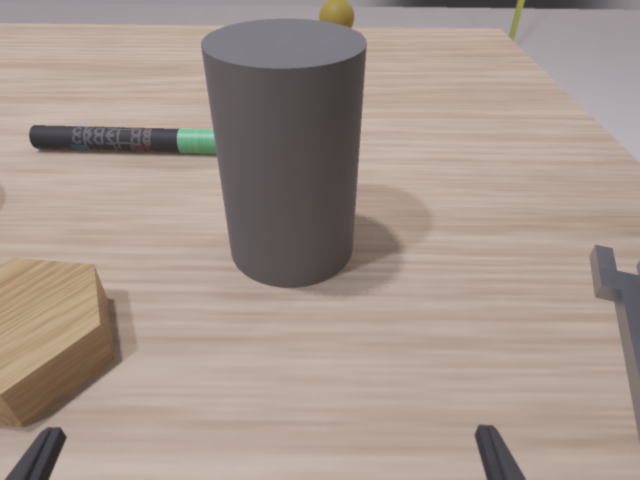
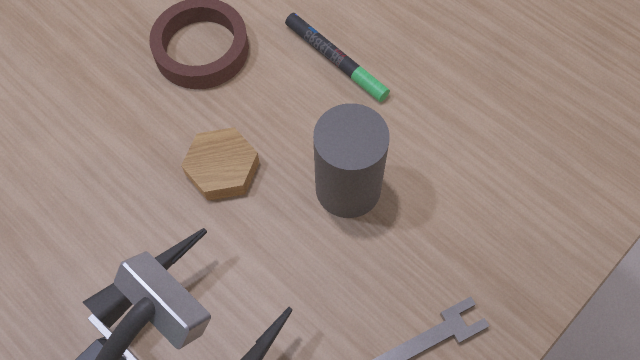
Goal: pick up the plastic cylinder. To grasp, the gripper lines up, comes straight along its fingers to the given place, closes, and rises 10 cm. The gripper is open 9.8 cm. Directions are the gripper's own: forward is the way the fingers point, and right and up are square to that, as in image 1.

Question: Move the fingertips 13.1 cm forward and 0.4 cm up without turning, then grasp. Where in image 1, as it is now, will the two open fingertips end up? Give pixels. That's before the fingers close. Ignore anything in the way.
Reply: [181, 150] and [398, 150]

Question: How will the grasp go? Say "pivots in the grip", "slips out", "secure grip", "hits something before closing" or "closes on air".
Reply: secure grip

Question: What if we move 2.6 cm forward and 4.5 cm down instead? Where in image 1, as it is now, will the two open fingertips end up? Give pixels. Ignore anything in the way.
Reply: [140, 429] and [426, 427]

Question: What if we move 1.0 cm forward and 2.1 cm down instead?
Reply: [104, 436] and [449, 434]

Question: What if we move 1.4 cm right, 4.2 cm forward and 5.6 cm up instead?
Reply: [122, 136] and [539, 137]

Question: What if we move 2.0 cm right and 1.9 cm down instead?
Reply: [164, 468] and [533, 466]
